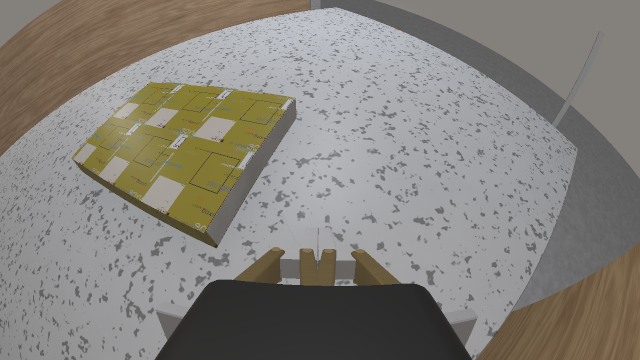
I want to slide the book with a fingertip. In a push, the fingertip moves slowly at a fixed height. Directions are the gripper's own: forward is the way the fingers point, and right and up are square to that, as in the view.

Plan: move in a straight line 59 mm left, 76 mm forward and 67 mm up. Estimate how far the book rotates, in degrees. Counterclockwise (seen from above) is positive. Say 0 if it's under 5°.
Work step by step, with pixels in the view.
The push goes from [318, 235] to [256, 130].
In the view, it goes mostly up.
The center of mass is at [167, 135]. Projected to the push's height, it's at [168, 139].
The push's line passes right of the center of mass.
Pushing up, right of the center of mass, turns it counterclockwise.
Answer: 10
